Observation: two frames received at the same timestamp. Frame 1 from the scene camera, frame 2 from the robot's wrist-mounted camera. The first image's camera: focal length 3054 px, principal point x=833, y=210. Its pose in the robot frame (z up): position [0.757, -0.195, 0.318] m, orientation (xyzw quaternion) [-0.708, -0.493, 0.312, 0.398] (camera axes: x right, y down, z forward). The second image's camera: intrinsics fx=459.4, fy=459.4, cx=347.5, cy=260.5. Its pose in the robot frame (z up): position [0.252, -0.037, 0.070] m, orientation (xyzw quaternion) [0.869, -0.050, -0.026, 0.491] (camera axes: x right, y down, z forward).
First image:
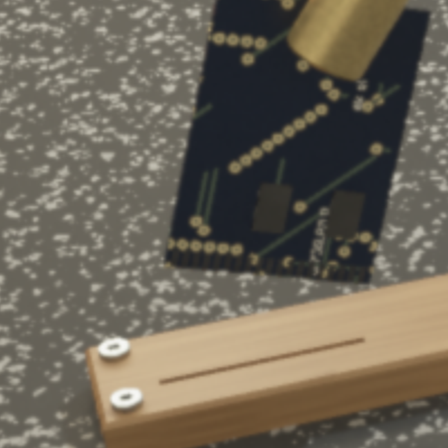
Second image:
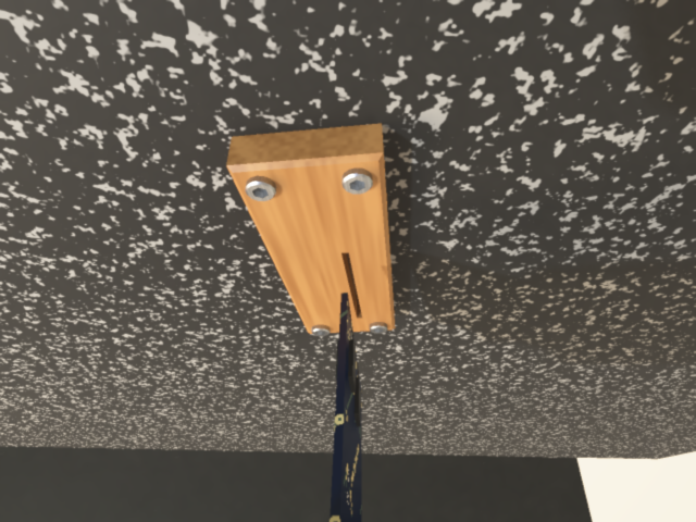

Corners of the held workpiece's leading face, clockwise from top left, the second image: x=341, y=292, x=348, y=292, x=361, y=390, x=356, y=391

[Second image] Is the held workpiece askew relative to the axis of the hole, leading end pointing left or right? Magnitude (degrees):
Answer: Right, 1 deg
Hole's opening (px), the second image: x=353, y=289

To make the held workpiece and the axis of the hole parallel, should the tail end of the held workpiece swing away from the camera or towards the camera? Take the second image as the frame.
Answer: Away
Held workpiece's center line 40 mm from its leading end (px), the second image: x=349, y=509
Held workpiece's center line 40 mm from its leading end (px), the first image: x=307, y=86
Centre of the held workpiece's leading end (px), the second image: x=352, y=346
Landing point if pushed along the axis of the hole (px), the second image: x=351, y=284
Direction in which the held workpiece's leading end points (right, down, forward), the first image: [-0.26, 0.88, 0.39]
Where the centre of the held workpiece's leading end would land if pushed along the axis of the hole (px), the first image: x=280, y=357
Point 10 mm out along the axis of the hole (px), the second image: x=353, y=321
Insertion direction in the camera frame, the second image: [0.00, -0.86, 0.52]
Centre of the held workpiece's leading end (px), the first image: x=267, y=274
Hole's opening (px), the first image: x=262, y=360

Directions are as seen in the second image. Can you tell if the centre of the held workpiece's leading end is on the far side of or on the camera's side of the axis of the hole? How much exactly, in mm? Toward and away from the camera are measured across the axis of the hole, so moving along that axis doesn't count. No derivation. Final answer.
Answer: Camera's side, 3.5 mm
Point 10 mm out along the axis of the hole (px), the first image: x=255, y=316
